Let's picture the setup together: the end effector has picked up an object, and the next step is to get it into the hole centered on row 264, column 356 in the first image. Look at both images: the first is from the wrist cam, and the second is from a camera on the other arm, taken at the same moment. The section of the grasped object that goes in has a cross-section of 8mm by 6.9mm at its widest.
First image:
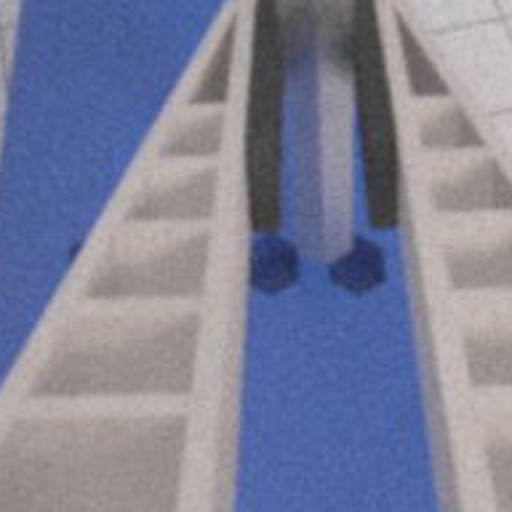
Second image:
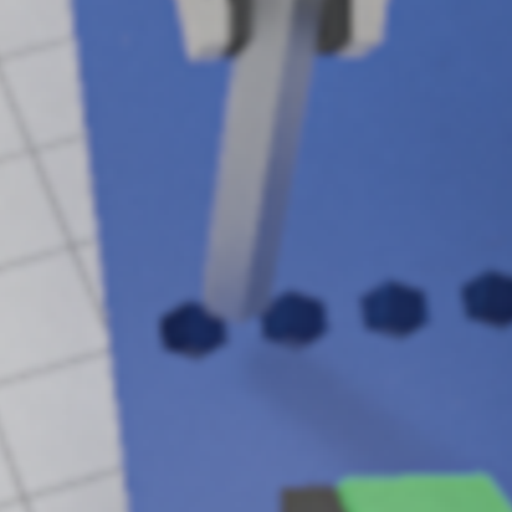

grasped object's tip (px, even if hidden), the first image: [324, 236]
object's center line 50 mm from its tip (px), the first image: [315, 26]
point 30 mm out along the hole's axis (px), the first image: [383, 160]
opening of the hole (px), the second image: [193, 330]
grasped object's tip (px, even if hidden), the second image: [235, 298]
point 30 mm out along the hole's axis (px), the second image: [188, 158]
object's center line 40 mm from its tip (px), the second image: [275, 49]
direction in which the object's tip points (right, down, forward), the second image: [-0.02, 0.57, 0.82]
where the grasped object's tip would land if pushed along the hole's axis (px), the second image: [236, 333]
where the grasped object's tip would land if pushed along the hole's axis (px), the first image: [320, 256]
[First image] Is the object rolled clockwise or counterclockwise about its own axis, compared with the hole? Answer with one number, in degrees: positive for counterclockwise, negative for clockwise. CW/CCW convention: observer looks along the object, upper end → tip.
-1
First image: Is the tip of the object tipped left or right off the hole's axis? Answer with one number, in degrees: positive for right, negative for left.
+5
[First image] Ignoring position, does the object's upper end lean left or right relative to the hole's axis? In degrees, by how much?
left, 5 degrees
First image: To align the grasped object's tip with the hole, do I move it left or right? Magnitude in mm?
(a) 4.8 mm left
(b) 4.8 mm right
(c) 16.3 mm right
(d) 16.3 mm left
b
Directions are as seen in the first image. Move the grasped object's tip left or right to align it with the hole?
right
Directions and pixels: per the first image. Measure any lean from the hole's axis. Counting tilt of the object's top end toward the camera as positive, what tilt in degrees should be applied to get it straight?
-2°
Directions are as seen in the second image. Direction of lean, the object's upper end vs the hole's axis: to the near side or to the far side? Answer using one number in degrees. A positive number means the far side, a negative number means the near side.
+1
